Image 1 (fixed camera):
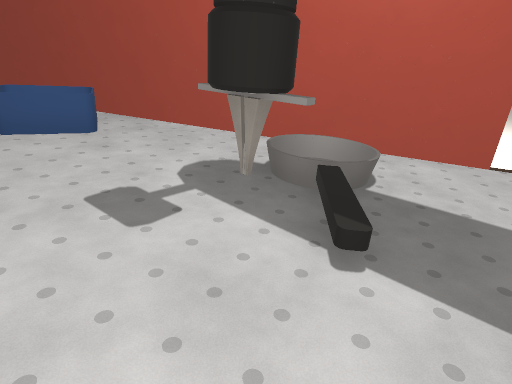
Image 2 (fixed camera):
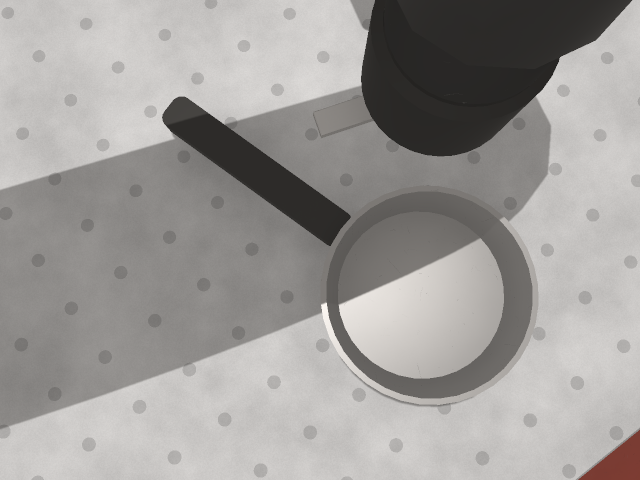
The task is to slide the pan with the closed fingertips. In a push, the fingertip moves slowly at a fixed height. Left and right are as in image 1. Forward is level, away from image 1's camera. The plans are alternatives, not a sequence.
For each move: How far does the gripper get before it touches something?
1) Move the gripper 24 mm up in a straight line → All the way
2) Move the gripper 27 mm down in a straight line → About 13 mm
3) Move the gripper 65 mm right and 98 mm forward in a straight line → About 37 mm
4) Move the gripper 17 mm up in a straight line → All the way
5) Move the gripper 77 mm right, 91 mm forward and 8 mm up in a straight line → About 36 mm
